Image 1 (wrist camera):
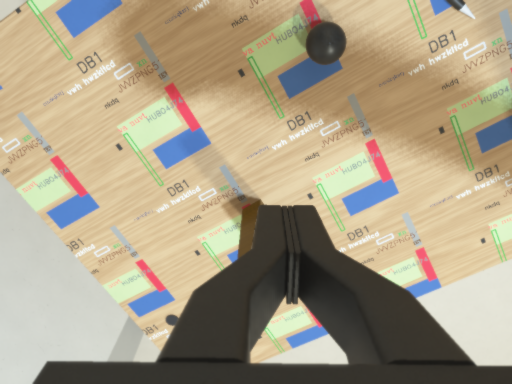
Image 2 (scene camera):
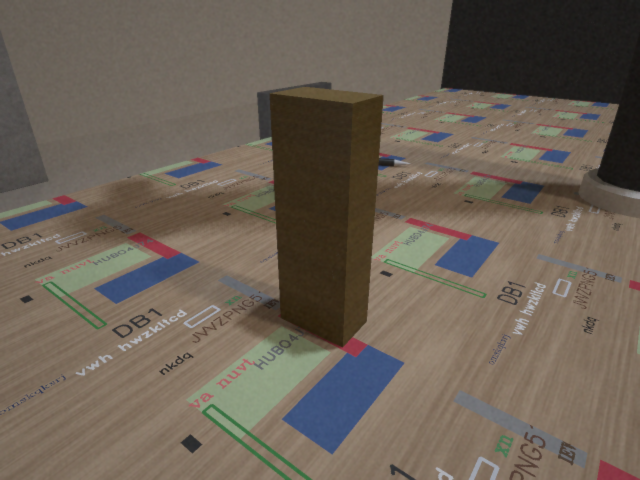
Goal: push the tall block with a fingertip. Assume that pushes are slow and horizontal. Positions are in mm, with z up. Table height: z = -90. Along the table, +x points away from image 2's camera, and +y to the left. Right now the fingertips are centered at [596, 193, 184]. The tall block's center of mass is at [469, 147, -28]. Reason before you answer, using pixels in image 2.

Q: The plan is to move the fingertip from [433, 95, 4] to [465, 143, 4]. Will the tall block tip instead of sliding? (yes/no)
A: Center of mass: [324, 222]
Path: [459, 188] to [335, 162]
The push is 94 mm up, and the edge of the base is 21 mm past the center of mass.
Tipping takes table friction over about 0.2, and most tables have more.
Answer: yes
